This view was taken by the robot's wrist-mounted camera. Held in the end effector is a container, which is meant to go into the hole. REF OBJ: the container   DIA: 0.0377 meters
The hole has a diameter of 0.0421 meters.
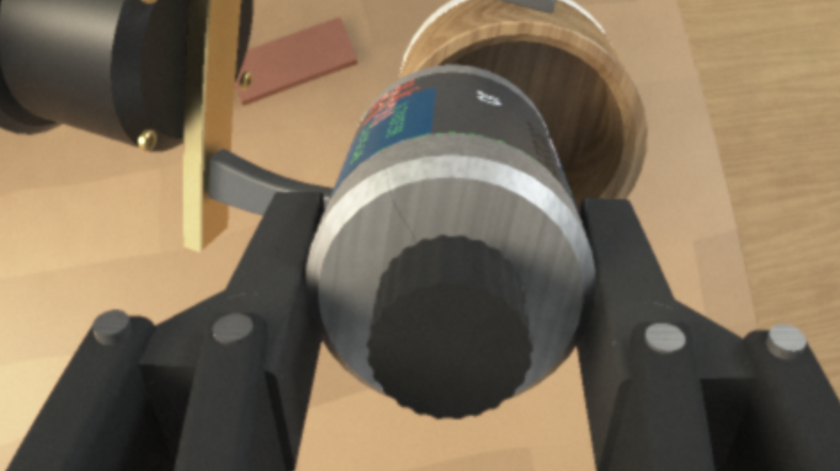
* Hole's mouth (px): (519, 147)
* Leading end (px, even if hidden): (452, 159)
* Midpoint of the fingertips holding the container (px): (451, 246)
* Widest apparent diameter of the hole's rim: 214 px
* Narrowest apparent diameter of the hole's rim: 192 px
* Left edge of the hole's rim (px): (411, 153)
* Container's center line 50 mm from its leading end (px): (450, 285)
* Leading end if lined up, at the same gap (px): (520, 155)
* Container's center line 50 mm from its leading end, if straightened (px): (448, 323)
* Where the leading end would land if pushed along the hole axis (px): (452, 150)
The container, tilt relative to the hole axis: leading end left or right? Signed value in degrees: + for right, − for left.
-1
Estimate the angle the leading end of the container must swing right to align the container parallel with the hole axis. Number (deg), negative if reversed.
1
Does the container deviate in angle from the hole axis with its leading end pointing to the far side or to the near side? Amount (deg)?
Far side, 7°
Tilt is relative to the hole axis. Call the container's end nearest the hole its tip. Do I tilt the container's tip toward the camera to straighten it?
Yes.
